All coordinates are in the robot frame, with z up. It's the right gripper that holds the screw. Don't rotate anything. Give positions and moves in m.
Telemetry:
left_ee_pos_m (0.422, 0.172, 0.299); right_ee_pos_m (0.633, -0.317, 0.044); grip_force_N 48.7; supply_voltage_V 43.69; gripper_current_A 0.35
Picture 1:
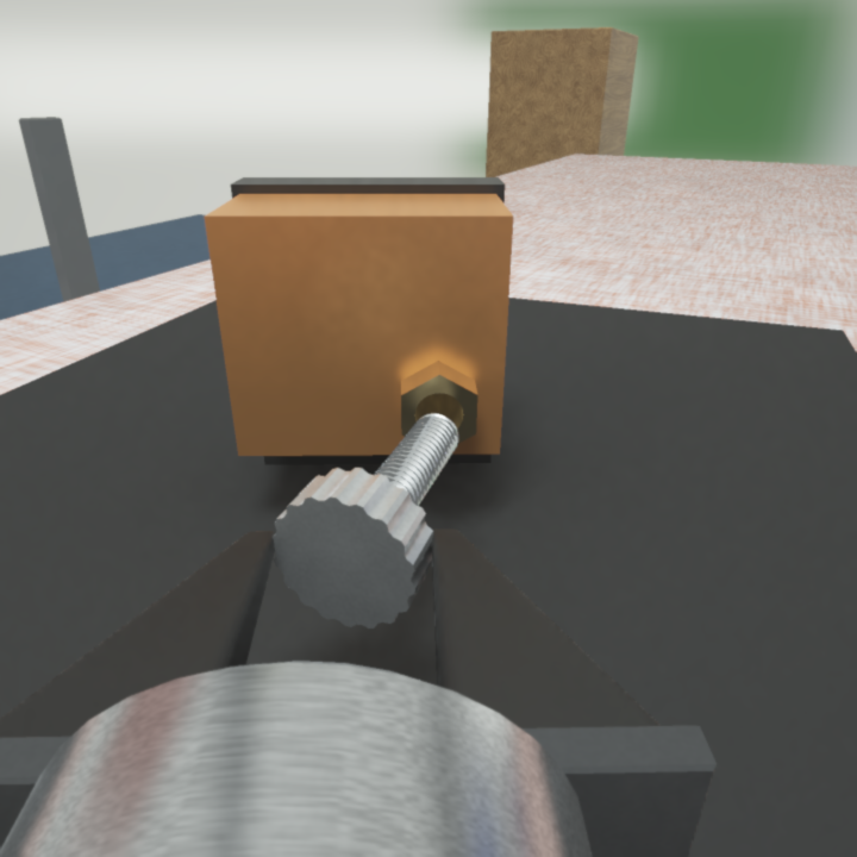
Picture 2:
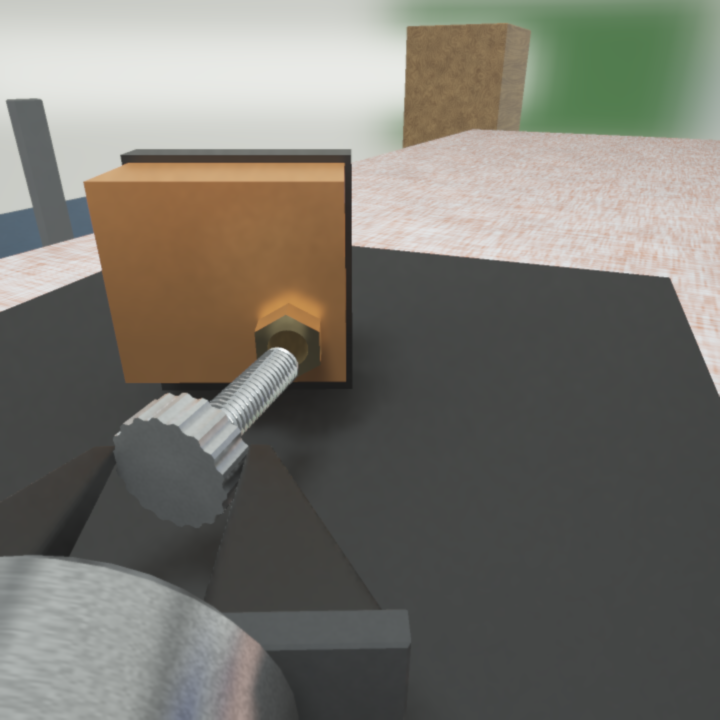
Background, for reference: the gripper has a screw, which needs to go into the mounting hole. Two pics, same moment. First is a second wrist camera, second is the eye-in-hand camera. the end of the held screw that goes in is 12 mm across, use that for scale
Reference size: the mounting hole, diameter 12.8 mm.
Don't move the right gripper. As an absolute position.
(0.633, -0.317, 0.044)
